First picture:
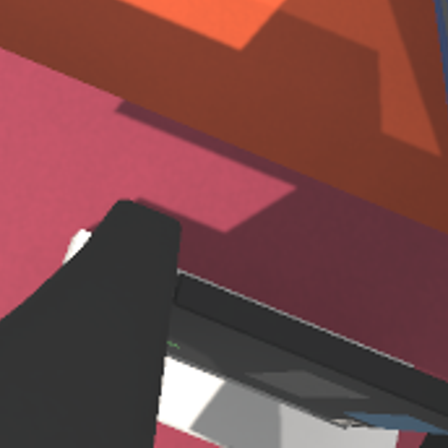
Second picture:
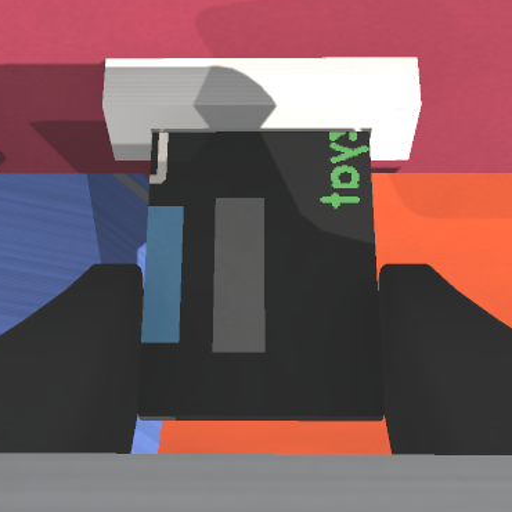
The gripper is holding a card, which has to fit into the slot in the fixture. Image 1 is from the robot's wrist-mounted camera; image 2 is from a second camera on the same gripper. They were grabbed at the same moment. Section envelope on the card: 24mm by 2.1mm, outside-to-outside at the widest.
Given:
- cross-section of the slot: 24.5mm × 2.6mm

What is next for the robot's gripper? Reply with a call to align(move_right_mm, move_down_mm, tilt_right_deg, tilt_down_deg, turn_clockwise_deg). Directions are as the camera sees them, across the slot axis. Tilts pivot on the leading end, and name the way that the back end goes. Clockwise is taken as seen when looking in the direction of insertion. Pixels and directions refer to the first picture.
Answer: align(-0.1, 0.0, 0, 0, 0)
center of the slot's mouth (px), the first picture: (227, 365)
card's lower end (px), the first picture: (229, 364)
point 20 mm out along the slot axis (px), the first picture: (289, 360)
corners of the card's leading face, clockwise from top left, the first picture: (112, 303), (352, 401), (346, 426), (103, 327)
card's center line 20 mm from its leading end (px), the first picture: (291, 359)
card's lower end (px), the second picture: (260, 135)
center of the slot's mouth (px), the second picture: (261, 134)
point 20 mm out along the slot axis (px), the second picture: (261, 301)
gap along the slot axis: 0.2 mm
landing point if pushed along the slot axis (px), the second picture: (260, 134)
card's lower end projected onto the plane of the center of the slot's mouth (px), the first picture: (229, 364)
